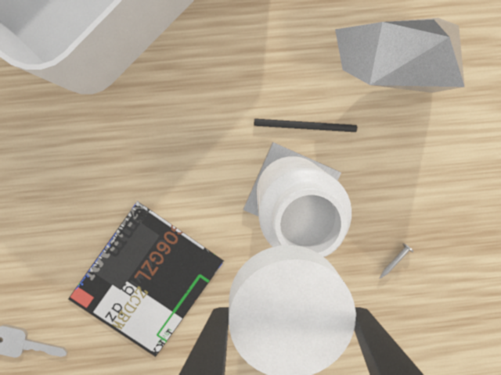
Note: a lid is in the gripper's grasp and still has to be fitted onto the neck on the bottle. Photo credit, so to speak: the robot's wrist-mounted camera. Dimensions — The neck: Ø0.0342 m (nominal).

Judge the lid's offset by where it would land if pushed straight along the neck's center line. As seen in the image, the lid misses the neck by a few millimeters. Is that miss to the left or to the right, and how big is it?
To the left, 19.2 mm

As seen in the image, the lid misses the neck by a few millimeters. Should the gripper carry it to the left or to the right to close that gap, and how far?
To the right, 19.2 mm

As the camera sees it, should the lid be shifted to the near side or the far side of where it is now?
the near side

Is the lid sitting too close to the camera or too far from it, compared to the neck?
Too far

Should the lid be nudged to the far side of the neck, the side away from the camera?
No
